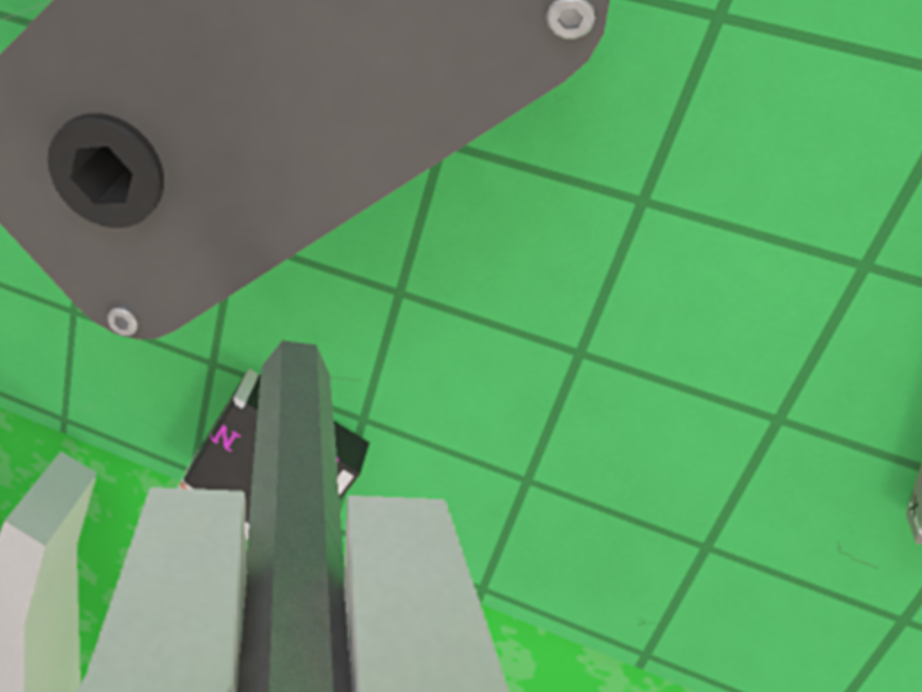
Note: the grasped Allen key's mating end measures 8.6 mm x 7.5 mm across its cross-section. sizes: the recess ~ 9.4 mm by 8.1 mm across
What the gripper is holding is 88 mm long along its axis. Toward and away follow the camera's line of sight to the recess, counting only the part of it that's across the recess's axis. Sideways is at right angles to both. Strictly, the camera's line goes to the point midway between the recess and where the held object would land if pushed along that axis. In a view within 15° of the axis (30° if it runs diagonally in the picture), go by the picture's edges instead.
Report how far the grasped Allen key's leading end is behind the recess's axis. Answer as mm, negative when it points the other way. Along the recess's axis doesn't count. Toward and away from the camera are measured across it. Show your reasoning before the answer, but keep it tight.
Tip at x=295, y=368, recess at x=101, y=175
Gap along the axis ≈ 2.4 mm
Pushed straight in, it lands at x=301, y=356
Its miss has a component of 38.6 px away from the viewer
Scale that way ≈ 6.03 px/mm
Offset = 38.6 / 6.03 = 6.4 mm
Answer: 6.4
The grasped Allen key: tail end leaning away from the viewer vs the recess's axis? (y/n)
No
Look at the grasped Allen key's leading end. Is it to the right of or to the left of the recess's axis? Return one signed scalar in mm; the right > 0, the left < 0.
33.9
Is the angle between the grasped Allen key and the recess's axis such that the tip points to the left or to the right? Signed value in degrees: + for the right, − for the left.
-6
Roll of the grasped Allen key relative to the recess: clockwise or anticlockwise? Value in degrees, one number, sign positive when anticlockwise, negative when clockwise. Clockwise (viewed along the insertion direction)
-18
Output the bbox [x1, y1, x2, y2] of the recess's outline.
[70, 146, 132, 204]
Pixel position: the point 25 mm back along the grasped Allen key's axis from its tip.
x=295, y=477
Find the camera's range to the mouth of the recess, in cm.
12.5 cm
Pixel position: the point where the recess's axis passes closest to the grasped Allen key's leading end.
x=92, y=184
